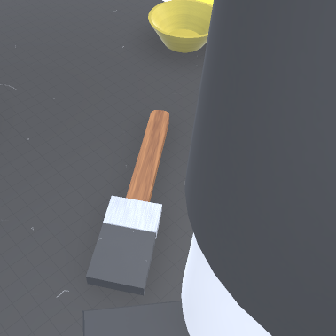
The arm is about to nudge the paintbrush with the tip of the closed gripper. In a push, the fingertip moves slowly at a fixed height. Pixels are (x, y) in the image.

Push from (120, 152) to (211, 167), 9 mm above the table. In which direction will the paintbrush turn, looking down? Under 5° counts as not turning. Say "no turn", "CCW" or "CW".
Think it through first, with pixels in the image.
In the image, it goes mostly right.
The center of mass is at (137, 201).
The push's line passes above the center of mass.
Pushing right, above the center of mass, turns it clockwise.
Answer: CW
